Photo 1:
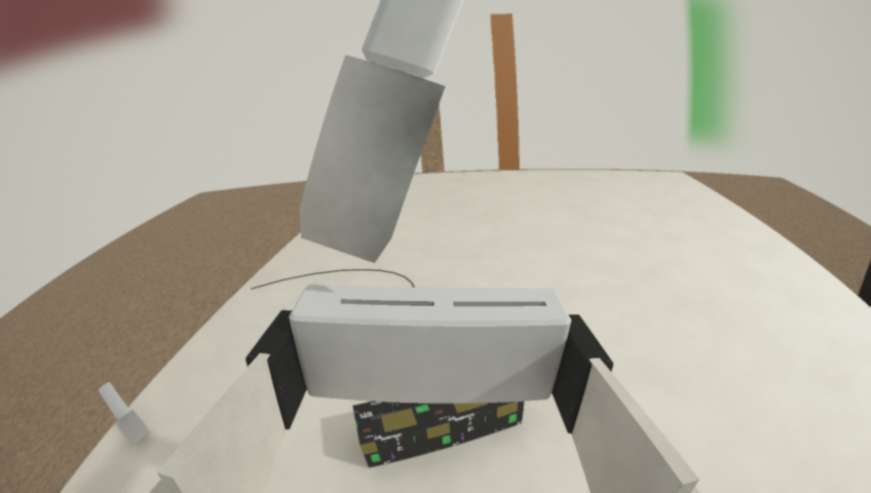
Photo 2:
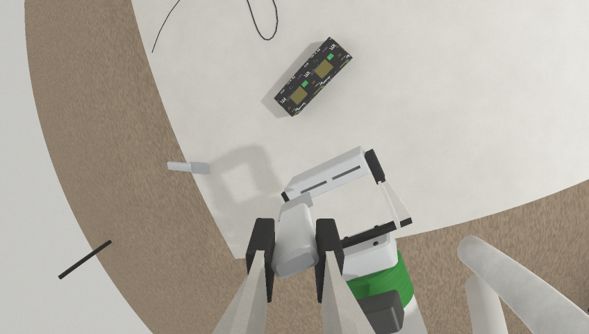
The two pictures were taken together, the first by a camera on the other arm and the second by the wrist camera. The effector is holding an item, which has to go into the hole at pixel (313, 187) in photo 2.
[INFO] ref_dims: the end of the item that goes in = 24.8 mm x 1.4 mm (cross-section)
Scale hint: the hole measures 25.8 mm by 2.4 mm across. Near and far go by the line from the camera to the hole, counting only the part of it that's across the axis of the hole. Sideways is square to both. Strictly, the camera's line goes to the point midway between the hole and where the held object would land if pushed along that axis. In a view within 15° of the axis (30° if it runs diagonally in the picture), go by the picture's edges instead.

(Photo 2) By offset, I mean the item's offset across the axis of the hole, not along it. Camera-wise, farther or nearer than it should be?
Farther

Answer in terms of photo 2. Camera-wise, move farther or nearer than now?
Nearer

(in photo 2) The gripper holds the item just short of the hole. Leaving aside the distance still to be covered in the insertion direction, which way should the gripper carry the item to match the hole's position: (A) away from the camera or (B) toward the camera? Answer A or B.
B

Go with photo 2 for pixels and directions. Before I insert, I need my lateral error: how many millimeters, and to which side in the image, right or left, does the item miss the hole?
8.7 mm, left

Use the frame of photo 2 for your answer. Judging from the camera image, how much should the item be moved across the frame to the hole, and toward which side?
8.7 mm toward the right

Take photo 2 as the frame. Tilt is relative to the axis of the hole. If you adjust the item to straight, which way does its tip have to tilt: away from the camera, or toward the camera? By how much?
Toward the camera, 18 degrees

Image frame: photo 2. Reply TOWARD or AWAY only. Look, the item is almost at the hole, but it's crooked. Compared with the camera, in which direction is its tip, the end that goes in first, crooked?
AWAY

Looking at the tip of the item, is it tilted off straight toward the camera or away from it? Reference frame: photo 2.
Away

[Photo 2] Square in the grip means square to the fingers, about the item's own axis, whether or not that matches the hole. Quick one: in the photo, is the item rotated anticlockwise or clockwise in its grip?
It's rotated anticlockwise in its grip.

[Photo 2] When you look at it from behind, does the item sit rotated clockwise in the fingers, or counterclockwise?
counterclockwise

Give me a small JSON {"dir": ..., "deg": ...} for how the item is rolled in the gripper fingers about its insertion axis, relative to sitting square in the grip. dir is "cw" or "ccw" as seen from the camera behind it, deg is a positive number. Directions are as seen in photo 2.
{"dir": "ccw", "deg": 27}

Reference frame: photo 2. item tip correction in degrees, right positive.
7
